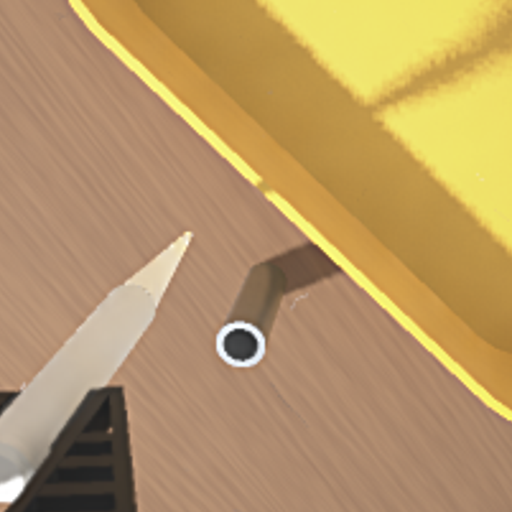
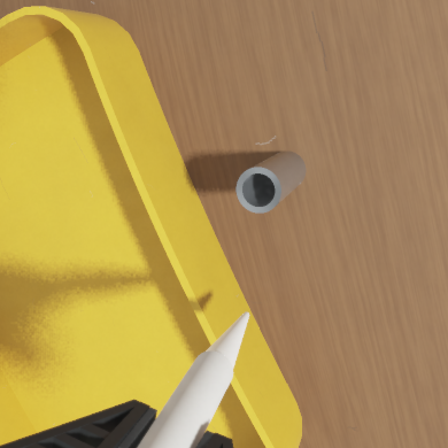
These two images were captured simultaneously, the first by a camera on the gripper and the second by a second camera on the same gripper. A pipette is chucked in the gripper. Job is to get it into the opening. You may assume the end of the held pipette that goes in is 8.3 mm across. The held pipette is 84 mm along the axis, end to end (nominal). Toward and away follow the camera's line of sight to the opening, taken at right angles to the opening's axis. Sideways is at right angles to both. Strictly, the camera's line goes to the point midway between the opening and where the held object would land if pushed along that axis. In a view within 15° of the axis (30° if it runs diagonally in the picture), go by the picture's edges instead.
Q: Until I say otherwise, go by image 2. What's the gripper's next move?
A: Tilt the pipette's back end 2° left, pivoting on its tip. Shift the pipette 4.1 mm right and 33.5 mm up in the image. Then guide it straight in.
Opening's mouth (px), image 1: (240, 344)
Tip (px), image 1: (189, 234)
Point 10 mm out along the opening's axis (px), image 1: (232, 365)
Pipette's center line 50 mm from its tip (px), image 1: (102, 342)
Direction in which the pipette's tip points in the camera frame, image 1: [0.07, -0.28, 0.96]
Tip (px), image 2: (246, 314)
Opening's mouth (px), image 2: (258, 190)
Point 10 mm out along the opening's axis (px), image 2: (249, 196)
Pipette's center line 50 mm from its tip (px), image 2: (197, 396)
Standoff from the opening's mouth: 6.6 mm
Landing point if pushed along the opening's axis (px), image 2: (252, 306)
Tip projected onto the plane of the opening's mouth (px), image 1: (196, 225)

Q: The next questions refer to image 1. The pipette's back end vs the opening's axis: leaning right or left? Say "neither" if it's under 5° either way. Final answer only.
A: neither

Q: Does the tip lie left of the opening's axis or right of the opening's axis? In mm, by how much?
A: Left, 24.1 mm

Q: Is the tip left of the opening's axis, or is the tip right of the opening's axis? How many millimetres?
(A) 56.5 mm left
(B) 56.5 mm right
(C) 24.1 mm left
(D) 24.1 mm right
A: C
